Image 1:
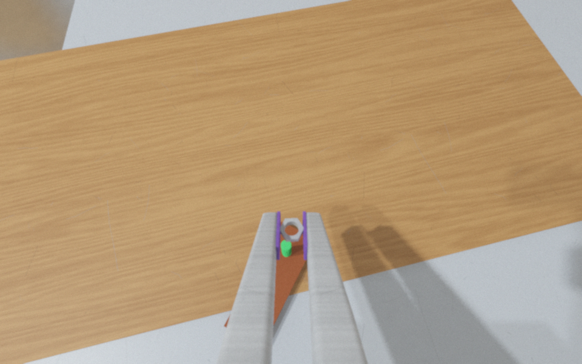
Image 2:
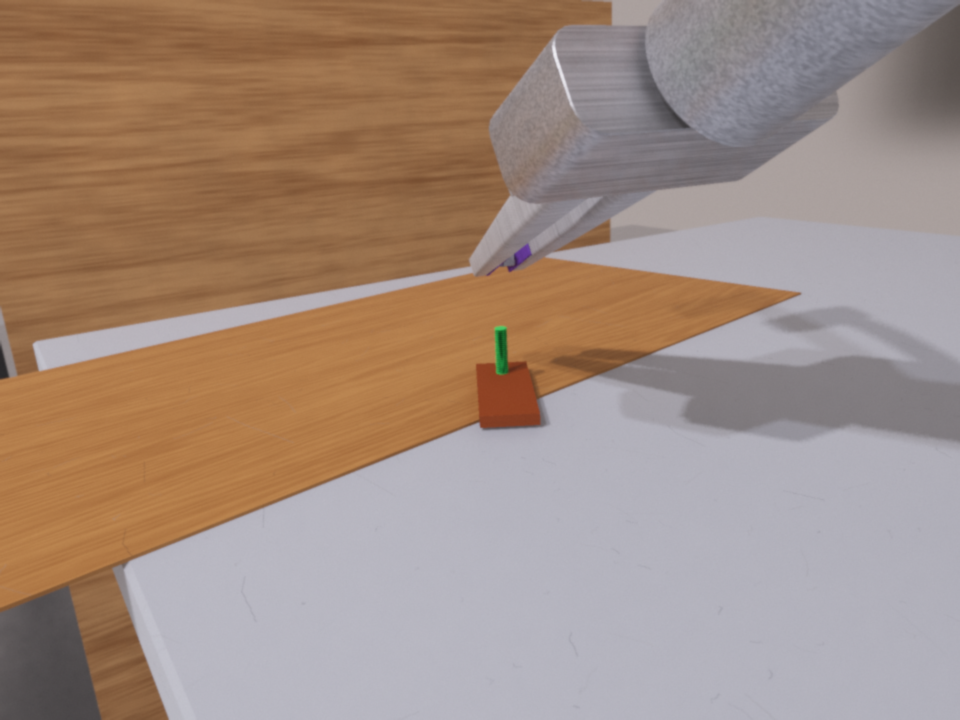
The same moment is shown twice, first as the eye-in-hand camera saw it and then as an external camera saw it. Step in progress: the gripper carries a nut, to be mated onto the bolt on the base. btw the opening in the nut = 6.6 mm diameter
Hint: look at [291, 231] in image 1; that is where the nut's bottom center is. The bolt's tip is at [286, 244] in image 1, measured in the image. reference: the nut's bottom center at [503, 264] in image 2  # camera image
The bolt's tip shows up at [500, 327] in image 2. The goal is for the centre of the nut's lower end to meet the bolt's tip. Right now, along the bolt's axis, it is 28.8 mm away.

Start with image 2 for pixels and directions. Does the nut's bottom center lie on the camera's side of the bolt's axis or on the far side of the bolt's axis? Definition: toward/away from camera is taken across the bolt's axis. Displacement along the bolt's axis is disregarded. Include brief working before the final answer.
Bottom at [503, 264], bolt at [500, 327]
Gap along the axis ≈ 28.8 mm
Pushed straight on, it lands at [505, 326]
Its miss has a component of 1.0 px away from the camera
Scale that way ≈ 0.58 px/mm
Offset = 1.0 / 0.58 = 1.7 mm
=> far side

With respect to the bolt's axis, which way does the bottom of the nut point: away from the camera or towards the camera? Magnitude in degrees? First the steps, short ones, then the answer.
If it were straight, the nut would be seen about 79° from end-on
It's seen about 81° from end-on
Its upper end leans 81 - 79 = 2° away from the camera, so its bottom points towards the camera
=> 2 degrees towards

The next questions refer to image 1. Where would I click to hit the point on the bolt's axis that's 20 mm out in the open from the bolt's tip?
[285, 236]

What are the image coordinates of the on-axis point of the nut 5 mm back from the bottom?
[291, 228]

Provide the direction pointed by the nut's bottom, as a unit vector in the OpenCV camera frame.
[0.00, 0.41, 0.91]

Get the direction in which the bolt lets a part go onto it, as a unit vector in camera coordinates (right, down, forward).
[0.00, 0.39, 0.92]

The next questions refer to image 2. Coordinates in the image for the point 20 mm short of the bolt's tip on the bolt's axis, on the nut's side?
[498, 285]

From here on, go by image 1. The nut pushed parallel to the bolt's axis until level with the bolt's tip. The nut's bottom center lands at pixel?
[291, 244]
